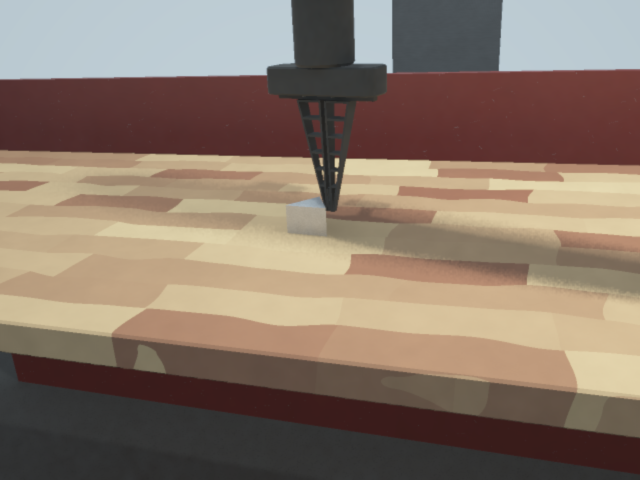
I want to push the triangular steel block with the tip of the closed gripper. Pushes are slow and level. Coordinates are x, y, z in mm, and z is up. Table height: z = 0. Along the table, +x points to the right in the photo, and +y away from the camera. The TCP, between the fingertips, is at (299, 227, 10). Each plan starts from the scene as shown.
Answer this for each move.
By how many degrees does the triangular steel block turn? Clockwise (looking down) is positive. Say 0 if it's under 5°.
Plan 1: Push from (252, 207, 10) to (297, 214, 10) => 24
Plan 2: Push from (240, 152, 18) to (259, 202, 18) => 34
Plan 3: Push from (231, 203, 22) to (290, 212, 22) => 23
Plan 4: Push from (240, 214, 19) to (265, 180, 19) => -49
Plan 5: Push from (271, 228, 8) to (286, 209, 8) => 33
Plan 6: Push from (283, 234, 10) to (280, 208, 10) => 12
